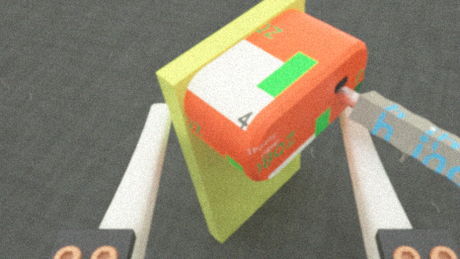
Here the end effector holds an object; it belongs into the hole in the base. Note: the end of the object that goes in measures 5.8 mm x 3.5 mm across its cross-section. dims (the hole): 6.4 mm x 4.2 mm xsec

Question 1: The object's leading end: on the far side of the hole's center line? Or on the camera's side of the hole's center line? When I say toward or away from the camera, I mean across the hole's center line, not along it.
far side
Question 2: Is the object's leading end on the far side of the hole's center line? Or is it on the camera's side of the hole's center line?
far side
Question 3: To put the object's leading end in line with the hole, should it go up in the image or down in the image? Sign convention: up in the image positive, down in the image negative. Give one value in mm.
2.0
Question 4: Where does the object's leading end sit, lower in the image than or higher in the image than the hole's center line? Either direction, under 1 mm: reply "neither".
lower
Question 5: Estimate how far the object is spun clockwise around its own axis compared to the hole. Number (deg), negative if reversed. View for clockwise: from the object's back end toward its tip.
31
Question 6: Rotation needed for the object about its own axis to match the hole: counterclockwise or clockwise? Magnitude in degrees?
31° counterclockwise
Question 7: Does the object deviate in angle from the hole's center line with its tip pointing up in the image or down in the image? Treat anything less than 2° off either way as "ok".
ok
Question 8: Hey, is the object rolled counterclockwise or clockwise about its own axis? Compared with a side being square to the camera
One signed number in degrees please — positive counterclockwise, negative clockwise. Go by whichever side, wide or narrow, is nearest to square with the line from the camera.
19
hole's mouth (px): (341, 84)
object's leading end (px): (340, 92)
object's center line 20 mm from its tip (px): (400, 127)
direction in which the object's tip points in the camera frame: [-0.72, -0.51, 0.48]
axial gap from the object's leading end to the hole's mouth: 0.2 mm
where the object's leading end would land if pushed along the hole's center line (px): (339, 92)
